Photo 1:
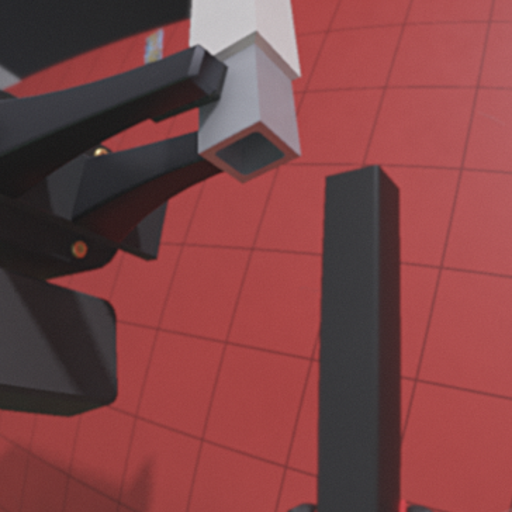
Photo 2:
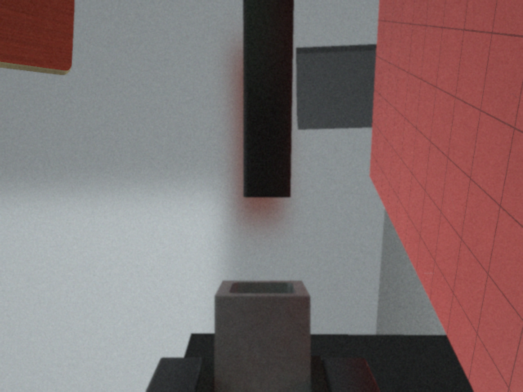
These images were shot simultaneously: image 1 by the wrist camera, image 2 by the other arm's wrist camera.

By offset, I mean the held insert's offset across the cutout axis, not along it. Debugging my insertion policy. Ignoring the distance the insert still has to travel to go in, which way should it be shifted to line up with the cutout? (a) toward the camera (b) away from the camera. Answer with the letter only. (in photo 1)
b
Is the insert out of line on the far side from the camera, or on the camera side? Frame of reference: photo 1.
On the camera side, 7.7 mm.
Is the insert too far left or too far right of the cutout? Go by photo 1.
right
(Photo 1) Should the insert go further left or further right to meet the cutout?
left
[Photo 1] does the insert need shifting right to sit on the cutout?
no
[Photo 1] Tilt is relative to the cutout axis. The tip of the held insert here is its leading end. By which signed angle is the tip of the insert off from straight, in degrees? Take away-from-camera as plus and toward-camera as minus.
-5°
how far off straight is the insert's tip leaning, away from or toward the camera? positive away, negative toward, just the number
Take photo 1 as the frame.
-5°
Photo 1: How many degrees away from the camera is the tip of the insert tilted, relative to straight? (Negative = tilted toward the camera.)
-5°
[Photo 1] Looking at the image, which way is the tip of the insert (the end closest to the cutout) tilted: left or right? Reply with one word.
right
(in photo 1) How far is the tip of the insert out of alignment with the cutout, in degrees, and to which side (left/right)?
10 degrees, right
